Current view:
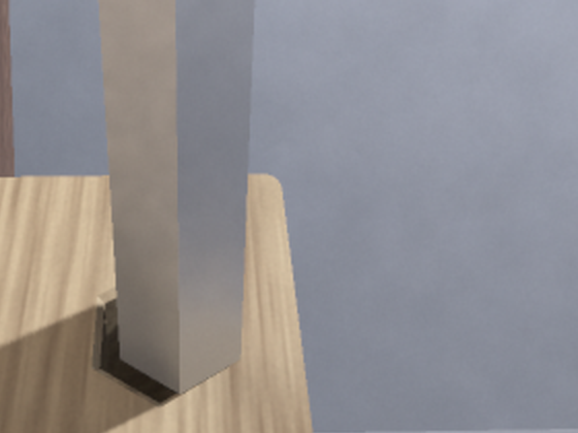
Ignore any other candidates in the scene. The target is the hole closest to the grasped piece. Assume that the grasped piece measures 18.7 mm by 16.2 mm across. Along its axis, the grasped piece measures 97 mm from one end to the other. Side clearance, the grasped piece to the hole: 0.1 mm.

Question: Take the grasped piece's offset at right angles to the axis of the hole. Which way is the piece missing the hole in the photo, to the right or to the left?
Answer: It's missing it to the right.
